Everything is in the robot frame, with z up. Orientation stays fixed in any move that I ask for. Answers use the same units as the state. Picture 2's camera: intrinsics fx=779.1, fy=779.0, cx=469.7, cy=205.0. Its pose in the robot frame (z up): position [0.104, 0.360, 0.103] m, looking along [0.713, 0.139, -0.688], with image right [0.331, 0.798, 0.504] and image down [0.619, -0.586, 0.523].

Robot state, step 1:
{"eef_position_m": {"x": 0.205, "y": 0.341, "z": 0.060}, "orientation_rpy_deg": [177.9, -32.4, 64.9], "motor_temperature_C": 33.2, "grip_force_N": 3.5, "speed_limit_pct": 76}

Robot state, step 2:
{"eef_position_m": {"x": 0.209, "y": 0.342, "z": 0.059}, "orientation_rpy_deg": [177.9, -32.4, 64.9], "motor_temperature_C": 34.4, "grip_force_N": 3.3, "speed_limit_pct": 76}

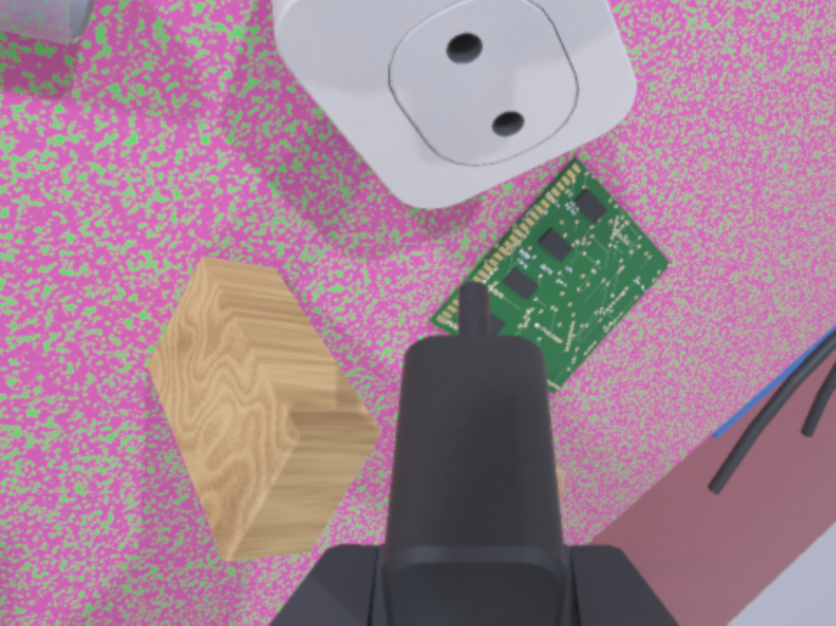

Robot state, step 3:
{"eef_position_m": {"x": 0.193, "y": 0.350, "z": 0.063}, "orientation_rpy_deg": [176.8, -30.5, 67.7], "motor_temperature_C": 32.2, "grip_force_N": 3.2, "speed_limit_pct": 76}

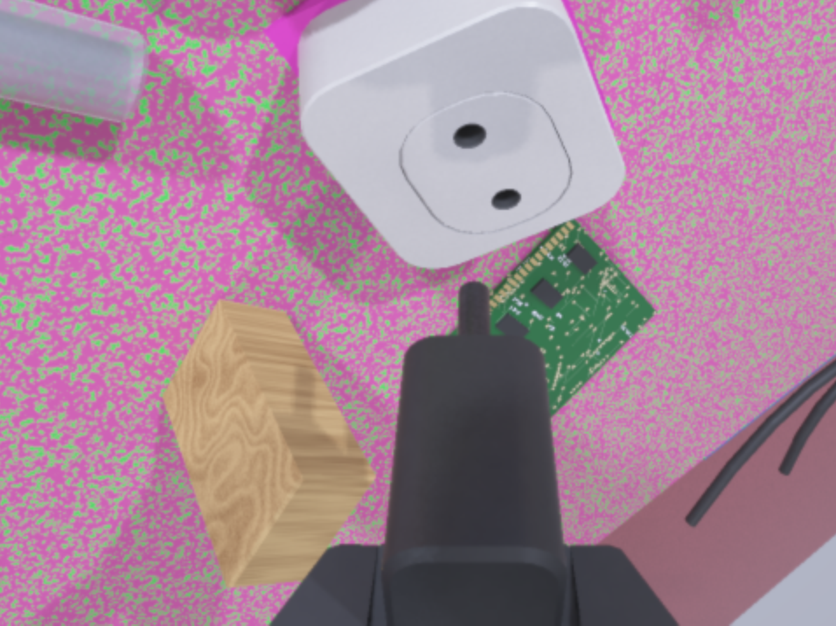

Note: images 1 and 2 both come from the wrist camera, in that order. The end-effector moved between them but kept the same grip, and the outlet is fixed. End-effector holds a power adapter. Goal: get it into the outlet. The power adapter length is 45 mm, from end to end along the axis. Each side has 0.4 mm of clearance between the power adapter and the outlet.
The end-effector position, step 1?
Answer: {"x": 0.205, "y": 0.341, "z": 0.060}
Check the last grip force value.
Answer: 3.2 N
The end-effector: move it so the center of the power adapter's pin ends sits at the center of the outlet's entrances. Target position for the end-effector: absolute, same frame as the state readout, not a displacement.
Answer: {"x": 0.200, "y": 0.372, "z": 0.029}
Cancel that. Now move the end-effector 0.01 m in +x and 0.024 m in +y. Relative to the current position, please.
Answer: {"x": 0.010, "y": 0.024, "z": 0.000}
